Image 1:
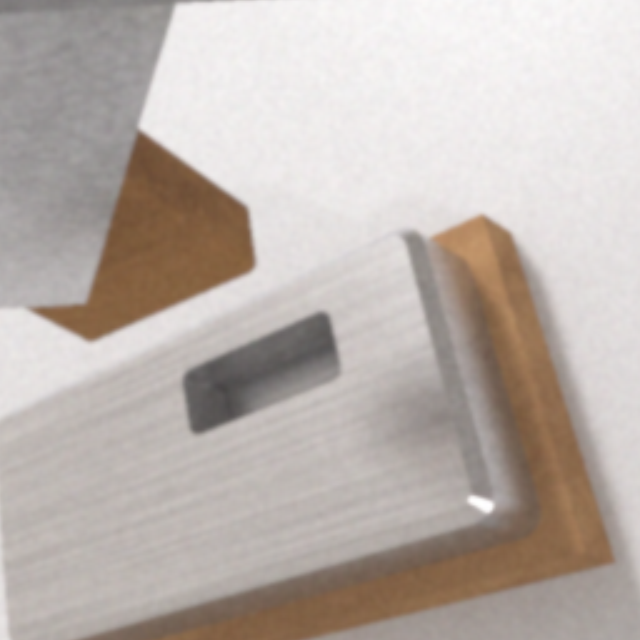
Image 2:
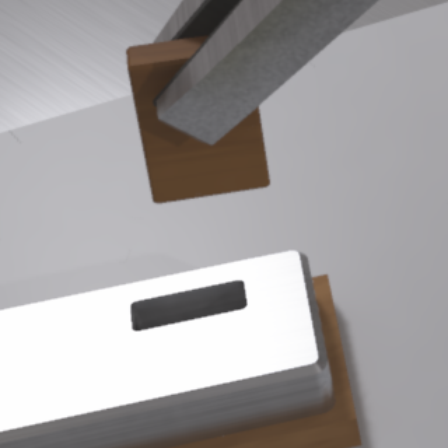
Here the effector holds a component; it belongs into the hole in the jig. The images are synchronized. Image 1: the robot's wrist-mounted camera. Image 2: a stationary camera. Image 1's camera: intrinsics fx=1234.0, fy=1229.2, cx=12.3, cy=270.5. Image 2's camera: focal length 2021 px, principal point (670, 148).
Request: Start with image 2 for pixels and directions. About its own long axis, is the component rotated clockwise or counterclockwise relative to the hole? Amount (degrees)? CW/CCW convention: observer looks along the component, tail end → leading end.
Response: 0 degrees
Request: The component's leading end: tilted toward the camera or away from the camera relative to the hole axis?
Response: toward
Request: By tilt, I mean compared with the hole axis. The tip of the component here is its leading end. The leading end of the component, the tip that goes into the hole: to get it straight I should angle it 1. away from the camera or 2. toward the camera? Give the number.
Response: 1
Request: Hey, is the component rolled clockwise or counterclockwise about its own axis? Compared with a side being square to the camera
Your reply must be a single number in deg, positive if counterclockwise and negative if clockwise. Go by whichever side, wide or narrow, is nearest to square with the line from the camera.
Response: -1
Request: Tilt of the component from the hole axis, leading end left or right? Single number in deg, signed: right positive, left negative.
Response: -4
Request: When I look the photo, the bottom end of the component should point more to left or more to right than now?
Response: right
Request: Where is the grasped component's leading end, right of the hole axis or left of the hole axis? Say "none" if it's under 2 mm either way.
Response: right
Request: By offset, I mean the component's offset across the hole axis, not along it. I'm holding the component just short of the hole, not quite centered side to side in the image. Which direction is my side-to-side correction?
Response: Leftward.
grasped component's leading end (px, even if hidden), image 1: (168, 278)
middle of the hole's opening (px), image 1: (257, 374)
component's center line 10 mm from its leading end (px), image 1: (118, 247)
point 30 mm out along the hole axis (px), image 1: (126, 325)
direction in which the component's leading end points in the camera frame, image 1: [0.69, 0.38, 0.62]
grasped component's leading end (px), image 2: (211, 185)
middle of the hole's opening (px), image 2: (188, 305)
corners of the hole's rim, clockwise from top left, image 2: (128, 301), (244, 277), (249, 308), (131, 333)
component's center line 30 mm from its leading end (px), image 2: (192, 77)
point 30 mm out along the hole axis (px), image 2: (163, 214)
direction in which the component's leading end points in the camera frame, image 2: [0.01, 0.82, 0.57]
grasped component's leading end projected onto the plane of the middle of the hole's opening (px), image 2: (238, 293)
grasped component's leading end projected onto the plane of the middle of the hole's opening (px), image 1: (323, 344)
